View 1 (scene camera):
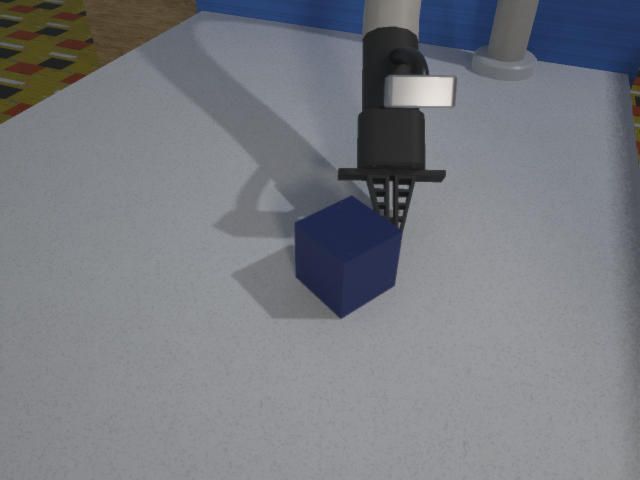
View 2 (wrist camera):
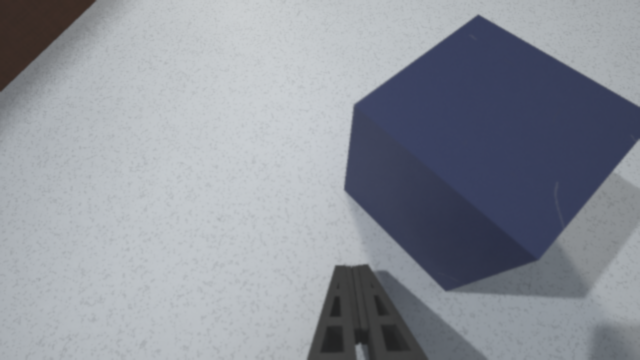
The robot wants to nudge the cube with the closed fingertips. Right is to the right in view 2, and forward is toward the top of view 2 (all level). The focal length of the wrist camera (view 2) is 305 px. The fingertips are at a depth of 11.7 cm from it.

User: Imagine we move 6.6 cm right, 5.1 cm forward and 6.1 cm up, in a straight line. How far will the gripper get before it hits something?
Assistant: About 2.2 cm
